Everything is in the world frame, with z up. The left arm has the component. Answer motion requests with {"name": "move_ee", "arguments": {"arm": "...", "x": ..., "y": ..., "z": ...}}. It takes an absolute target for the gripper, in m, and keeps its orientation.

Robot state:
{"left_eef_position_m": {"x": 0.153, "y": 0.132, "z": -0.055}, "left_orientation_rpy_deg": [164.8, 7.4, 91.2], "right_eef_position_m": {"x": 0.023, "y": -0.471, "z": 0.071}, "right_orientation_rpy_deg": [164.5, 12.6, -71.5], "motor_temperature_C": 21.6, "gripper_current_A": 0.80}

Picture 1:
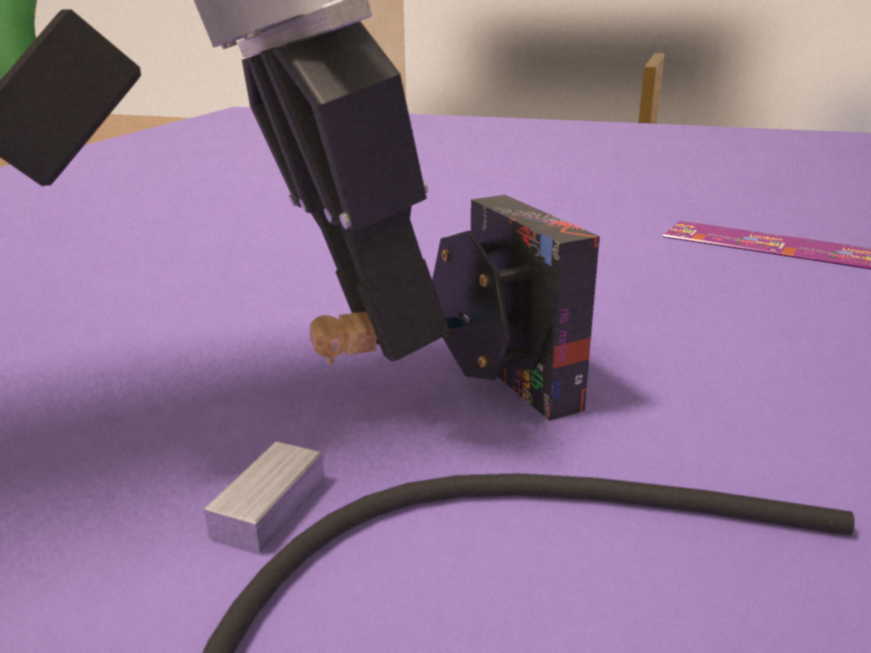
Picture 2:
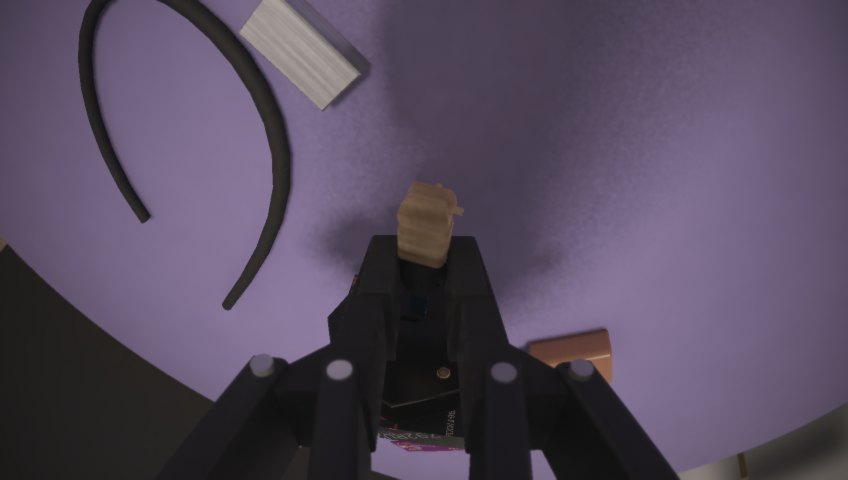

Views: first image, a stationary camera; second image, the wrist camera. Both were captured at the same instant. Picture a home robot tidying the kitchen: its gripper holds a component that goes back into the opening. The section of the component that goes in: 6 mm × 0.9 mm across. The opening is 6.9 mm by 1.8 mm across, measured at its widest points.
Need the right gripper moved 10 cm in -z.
{"name": "move_ee", "arguments": {"arm": "right", "x": 0.023, "y": -0.471, "z": -0.029}}

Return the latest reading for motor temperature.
21.6 C
